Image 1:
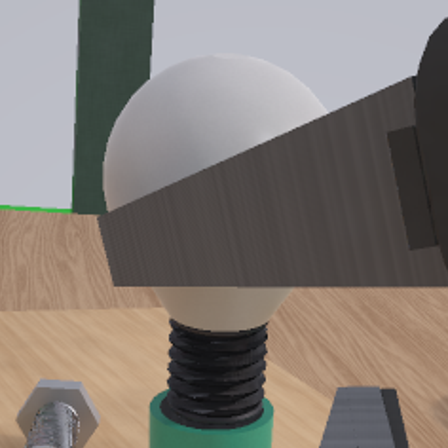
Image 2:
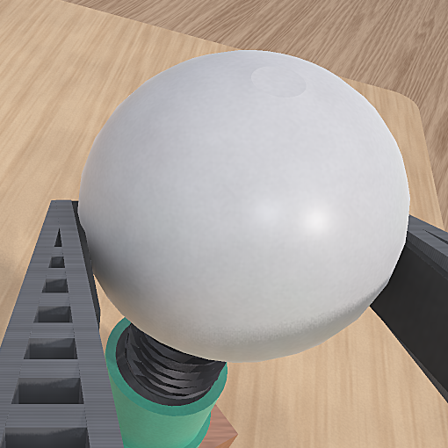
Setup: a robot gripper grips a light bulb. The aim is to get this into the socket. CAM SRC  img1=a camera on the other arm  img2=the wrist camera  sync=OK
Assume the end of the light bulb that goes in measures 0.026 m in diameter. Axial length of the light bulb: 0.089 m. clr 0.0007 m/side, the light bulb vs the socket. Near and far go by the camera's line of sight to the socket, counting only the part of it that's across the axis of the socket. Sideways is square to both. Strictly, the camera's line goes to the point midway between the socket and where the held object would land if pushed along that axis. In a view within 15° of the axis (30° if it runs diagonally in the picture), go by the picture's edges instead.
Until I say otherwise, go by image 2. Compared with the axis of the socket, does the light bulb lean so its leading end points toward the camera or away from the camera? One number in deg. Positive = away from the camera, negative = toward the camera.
0

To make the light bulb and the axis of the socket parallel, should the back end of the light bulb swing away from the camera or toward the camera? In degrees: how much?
0°

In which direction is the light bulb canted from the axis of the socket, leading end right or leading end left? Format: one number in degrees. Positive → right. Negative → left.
0
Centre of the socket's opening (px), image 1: [211, 407]
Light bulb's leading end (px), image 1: [215, 405]
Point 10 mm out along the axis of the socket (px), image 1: [213, 372]
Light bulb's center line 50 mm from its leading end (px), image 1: [223, 220]
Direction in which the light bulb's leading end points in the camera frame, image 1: [-0.06, 0.89, 0.45]
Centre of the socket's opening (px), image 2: [165, 358]
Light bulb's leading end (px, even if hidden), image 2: [170, 357]
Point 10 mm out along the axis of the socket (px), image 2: [173, 339]
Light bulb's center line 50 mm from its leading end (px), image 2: [216, 240]
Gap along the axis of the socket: 0.2 mm
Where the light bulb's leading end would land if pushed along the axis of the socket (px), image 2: [170, 358]
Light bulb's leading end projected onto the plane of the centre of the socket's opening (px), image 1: [215, 406]
